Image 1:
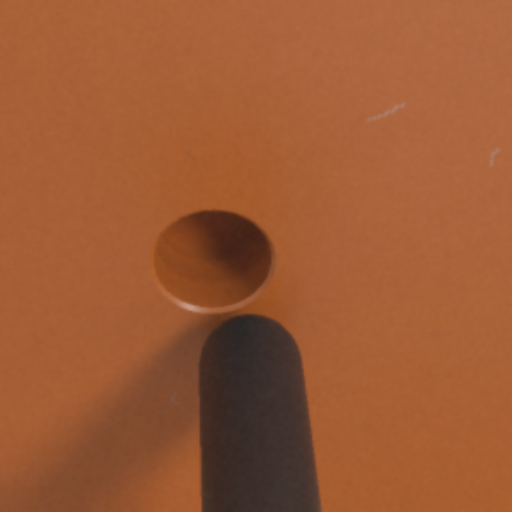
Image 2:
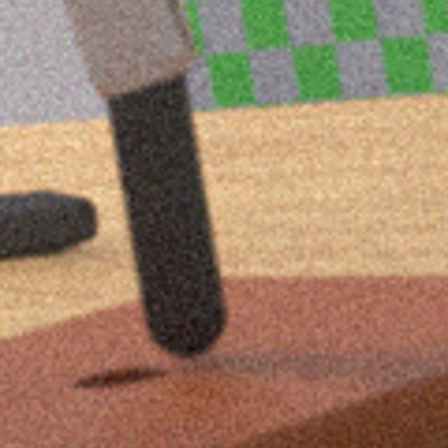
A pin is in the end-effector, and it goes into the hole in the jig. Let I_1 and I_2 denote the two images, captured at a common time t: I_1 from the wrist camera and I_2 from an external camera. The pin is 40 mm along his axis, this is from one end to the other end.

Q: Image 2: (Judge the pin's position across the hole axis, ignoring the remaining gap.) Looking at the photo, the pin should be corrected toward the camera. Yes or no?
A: Yes

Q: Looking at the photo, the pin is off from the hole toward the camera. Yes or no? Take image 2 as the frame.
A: No

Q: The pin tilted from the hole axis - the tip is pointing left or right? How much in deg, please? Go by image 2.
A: 0 deg
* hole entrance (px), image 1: (212, 262)
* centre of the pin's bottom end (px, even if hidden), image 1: (248, 334)
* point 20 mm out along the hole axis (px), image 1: (219, 427)
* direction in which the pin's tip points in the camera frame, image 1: [-0.01, -0.44, 0.90]
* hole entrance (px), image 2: (122, 376)
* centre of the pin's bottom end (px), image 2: (192, 356)
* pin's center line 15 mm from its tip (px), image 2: (168, 218)
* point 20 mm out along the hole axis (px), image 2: (90, 191)
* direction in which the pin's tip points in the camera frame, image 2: [0.18, 0.98, 0.10]
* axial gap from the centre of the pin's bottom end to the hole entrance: 1 mm
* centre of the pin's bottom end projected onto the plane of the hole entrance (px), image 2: (193, 361)
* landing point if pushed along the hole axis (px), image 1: (247, 329)

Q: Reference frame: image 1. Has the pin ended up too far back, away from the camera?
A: Yes

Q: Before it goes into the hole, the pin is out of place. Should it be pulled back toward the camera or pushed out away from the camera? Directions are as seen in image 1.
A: Pulled back
